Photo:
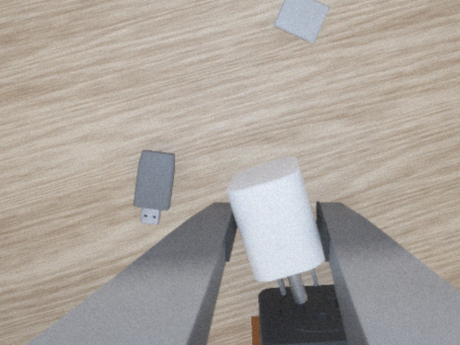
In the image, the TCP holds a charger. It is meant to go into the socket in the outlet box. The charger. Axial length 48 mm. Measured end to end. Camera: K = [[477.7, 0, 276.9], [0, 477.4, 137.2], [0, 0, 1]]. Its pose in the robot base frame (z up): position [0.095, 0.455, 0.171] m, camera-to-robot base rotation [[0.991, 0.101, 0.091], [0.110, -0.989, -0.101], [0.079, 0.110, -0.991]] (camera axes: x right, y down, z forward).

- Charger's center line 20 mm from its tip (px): [285, 244]
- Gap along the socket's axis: 6.5 mm
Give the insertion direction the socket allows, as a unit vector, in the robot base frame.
[0.13, -0.99, 0.00]
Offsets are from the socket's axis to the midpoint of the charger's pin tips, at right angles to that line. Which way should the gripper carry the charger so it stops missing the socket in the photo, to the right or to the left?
It should carry it to the right.
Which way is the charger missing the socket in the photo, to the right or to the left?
It's missing it to the left.
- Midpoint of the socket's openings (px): [320, 309]
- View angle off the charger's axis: 64 degrees
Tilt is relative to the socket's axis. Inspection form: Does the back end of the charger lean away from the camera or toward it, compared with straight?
The back end leans 3° toward the camera.
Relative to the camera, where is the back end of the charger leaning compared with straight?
Toward the camera
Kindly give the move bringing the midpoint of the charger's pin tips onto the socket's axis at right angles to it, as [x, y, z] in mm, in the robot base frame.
[7.1, 1.0, -0.2]
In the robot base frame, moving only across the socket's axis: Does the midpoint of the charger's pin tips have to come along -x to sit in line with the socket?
No
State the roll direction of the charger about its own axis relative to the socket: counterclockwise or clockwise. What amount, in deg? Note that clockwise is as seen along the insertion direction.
5 degrees clockwise
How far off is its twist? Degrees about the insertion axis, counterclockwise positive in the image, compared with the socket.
-5
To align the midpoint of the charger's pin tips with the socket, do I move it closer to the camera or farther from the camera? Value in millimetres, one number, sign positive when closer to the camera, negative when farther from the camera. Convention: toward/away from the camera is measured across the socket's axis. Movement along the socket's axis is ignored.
-1.2
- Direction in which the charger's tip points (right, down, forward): [0.28, 0.95, 0.13]
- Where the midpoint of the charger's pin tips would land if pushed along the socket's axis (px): [301, 310]
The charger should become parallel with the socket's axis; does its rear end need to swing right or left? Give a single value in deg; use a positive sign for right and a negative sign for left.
+15
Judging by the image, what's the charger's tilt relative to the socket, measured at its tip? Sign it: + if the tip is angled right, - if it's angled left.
15°
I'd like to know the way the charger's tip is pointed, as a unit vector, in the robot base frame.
[0.39, -0.92, -0.01]
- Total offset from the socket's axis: 7.1 mm
